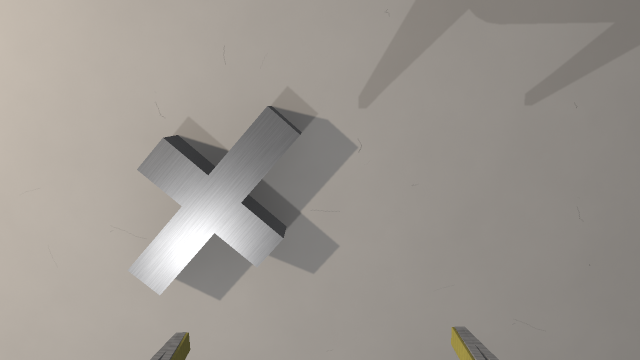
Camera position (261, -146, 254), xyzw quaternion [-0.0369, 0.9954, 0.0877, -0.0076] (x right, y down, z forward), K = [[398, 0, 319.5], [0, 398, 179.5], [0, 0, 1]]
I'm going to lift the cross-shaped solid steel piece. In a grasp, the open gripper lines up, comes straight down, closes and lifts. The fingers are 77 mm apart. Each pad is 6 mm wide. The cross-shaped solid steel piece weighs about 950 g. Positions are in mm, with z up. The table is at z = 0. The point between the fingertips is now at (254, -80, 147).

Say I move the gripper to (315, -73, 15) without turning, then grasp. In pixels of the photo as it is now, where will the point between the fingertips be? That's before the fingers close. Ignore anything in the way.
(220, 221)

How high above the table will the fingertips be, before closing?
15 mm

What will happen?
It's held firmly, and lifts cleanly.

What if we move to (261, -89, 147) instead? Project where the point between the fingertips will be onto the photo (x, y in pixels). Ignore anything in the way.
(298, 309)

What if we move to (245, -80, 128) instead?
(348, 308)
